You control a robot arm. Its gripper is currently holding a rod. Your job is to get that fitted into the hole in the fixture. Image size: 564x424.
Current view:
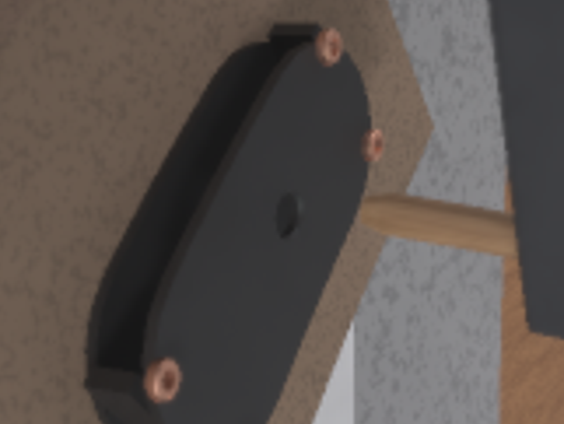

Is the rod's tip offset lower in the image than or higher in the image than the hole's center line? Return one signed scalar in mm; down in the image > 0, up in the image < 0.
-1.6
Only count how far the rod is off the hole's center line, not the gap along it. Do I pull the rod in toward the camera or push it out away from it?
Push it out away from the camera, 2.9 mm.
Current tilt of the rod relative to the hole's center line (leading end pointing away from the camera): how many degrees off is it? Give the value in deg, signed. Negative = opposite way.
-7.2
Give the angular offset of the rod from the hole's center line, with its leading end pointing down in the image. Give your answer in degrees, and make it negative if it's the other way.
-4.3
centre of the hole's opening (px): (289, 215)
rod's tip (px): (365, 209)
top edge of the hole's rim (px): (291, 192)
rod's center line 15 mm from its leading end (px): (469, 227)
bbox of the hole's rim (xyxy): [277, 192, 301, 237]
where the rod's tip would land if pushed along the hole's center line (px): (280, 203)
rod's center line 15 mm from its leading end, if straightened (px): (466, 219)
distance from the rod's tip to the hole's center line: 3.3 mm
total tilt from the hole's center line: 8.4 degrees
